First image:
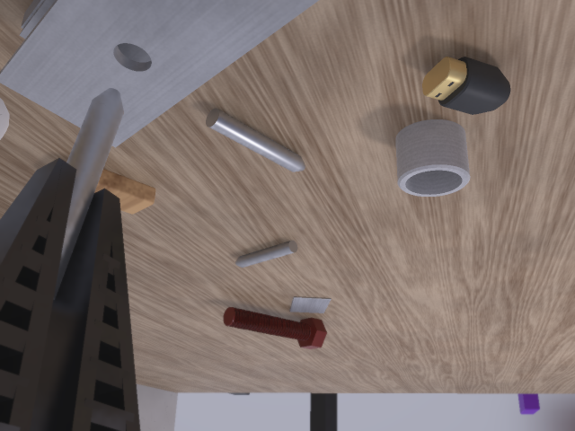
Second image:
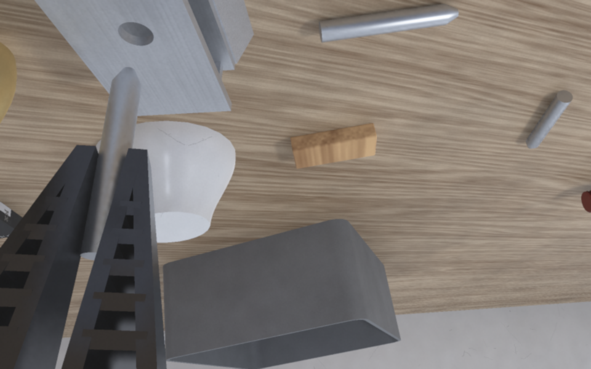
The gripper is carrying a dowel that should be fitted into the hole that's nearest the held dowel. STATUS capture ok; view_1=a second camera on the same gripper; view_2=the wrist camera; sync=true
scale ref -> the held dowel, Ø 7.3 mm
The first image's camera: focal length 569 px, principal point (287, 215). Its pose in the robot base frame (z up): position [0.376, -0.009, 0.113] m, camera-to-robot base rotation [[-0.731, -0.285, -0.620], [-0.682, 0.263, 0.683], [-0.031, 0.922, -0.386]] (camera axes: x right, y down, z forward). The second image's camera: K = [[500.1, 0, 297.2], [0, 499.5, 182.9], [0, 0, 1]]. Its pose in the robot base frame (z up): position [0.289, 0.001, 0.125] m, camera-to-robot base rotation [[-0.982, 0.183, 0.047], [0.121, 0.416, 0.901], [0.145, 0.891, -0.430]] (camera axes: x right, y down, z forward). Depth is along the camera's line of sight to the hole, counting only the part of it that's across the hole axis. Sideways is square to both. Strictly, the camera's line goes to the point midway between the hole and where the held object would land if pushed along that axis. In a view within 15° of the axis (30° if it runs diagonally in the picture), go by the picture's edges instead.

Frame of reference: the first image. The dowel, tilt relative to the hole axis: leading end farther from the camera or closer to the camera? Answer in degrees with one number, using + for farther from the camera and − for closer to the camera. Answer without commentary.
-2
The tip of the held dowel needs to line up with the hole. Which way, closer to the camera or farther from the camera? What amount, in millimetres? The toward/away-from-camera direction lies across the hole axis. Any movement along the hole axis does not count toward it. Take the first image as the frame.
Closer, 1.1 mm
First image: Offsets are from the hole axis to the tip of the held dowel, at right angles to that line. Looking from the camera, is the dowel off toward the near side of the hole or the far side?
Far side
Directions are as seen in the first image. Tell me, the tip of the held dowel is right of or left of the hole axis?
Left
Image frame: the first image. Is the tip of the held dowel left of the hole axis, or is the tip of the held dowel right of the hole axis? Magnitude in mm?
Left, 1.1 mm
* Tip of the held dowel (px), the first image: (113, 92)
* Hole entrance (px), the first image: (132, 57)
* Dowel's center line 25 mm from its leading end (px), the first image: (77, 185)
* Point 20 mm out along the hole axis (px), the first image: (106, 124)
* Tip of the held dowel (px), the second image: (129, 70)
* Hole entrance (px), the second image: (136, 34)
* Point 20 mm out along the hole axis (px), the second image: (123, 98)
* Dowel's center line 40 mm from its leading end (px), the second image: (104, 218)
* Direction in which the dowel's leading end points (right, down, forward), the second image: [0.00, -0.92, 0.39]
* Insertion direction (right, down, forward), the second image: [0.02, -0.91, 0.42]
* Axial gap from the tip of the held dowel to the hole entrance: 10.6 mm
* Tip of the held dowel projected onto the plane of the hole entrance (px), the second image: (135, 37)
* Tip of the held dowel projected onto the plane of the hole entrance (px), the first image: (127, 58)
